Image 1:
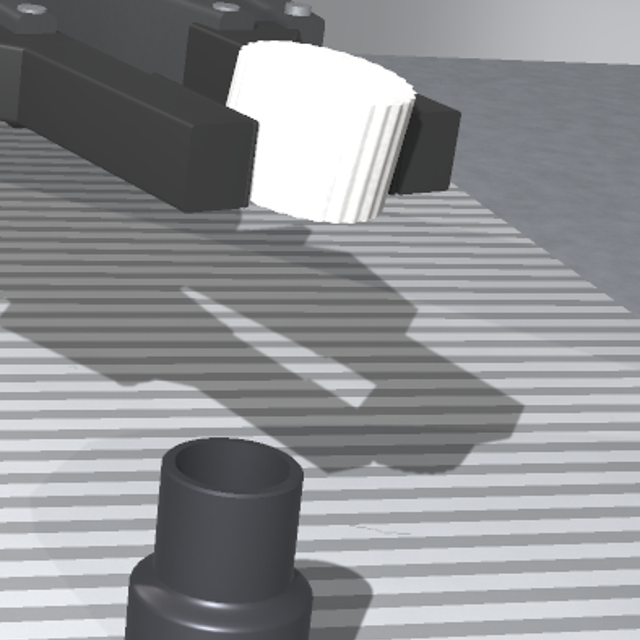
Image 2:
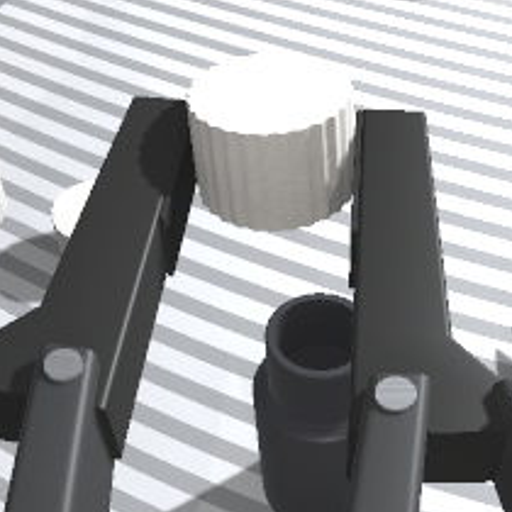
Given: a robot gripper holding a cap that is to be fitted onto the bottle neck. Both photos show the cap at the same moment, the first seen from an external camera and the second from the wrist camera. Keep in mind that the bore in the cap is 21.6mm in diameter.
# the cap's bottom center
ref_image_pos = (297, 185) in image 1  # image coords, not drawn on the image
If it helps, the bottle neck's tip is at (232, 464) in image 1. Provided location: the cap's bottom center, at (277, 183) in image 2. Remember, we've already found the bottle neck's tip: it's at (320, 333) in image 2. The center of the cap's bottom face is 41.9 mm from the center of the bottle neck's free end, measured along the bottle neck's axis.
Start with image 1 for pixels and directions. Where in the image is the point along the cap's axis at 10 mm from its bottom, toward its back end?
(314, 120)
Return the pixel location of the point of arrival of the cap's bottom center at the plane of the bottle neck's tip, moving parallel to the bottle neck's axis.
(269, 456)
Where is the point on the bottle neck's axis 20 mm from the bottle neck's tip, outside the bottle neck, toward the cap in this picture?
(245, 337)
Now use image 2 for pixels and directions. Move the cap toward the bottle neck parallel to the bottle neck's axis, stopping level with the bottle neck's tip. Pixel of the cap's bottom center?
(283, 333)
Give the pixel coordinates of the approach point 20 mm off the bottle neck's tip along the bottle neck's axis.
(320, 269)
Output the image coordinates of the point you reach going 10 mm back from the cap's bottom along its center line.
(272, 130)
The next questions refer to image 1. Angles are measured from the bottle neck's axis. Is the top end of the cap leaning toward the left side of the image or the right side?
Right side
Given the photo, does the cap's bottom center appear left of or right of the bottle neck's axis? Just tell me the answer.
Right
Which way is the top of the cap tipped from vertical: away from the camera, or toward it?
toward
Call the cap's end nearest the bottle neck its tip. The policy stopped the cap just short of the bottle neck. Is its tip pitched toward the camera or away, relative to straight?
Its tip is pitched away from the camera.
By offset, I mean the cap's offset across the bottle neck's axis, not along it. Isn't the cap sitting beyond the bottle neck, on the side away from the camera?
Yes
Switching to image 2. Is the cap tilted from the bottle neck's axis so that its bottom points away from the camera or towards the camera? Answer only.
Towards
